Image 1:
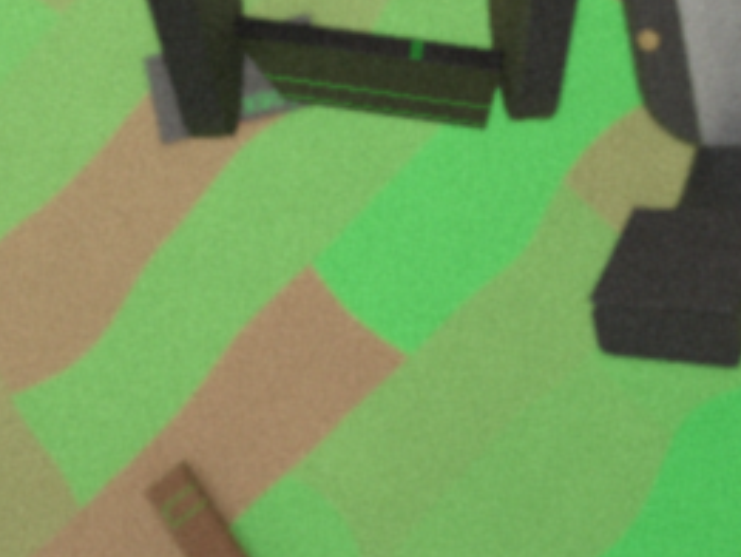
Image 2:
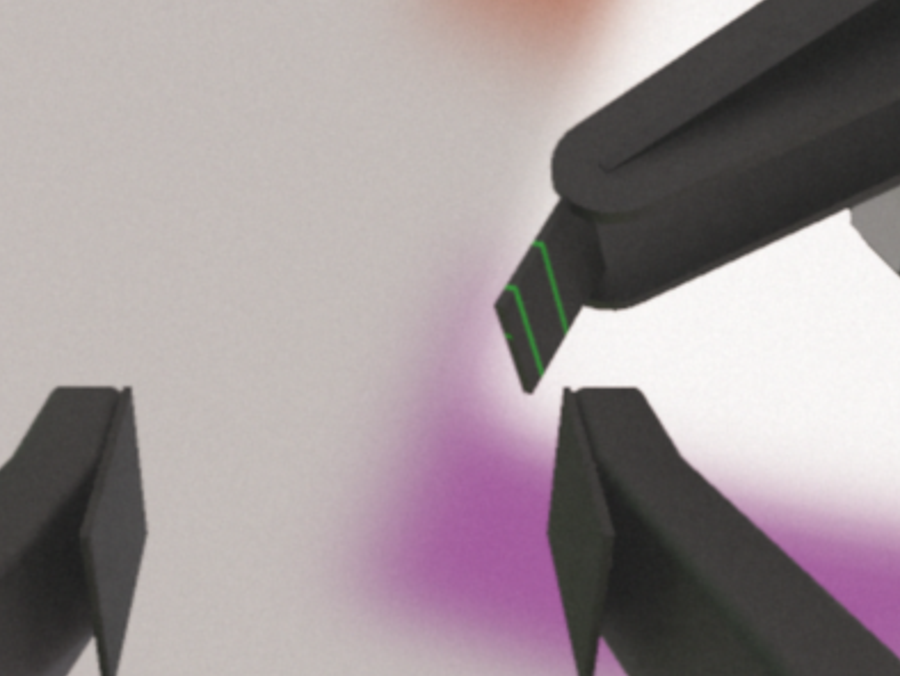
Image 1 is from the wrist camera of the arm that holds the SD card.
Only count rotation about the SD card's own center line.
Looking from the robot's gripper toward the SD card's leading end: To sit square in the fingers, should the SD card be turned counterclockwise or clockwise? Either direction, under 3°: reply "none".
counterclockwise
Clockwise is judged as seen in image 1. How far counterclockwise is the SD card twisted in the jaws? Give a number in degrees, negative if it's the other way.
-12
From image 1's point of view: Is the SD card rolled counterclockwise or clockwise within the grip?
clockwise
